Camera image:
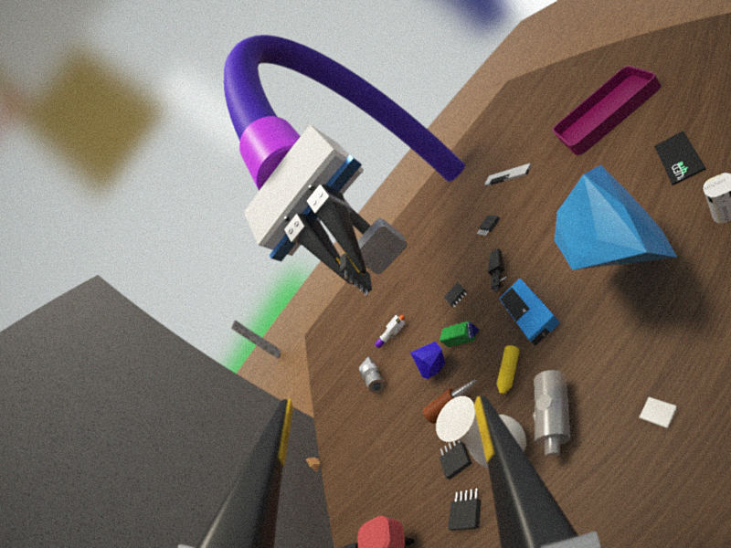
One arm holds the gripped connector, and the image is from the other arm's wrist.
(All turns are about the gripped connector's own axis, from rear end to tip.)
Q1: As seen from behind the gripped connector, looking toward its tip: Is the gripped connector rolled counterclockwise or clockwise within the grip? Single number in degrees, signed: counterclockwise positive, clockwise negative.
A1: 6

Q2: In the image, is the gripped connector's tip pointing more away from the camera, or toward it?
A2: Toward
